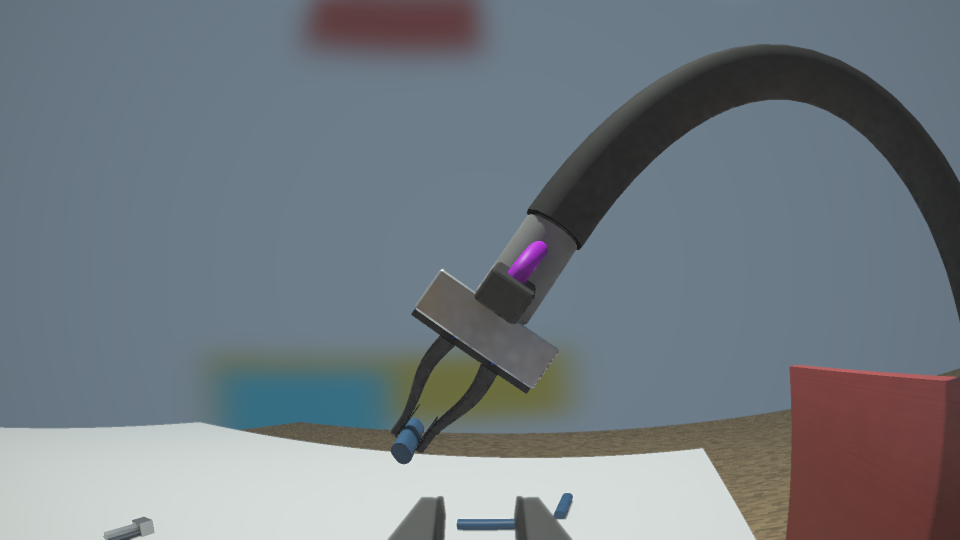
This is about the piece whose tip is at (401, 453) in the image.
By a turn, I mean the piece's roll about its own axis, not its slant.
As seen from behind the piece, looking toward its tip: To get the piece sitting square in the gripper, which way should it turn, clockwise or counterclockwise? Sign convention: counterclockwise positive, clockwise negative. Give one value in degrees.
-19
